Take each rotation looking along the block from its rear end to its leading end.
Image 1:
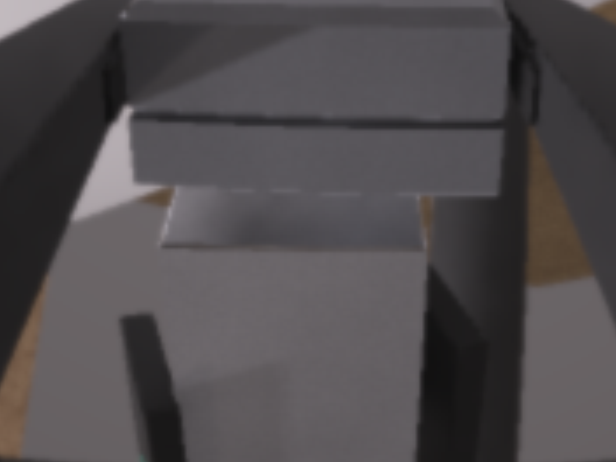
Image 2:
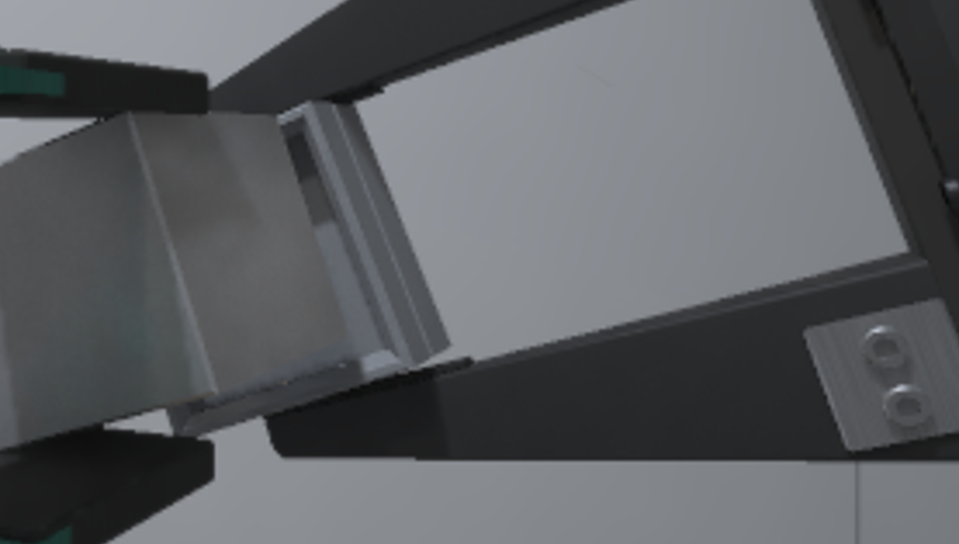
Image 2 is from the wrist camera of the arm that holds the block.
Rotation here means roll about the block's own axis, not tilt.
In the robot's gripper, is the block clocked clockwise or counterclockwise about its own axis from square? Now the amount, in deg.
18° counterclockwise
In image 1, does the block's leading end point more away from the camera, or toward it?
Toward
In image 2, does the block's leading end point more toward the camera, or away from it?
Away
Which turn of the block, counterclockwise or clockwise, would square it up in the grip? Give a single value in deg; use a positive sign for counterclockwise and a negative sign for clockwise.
-18
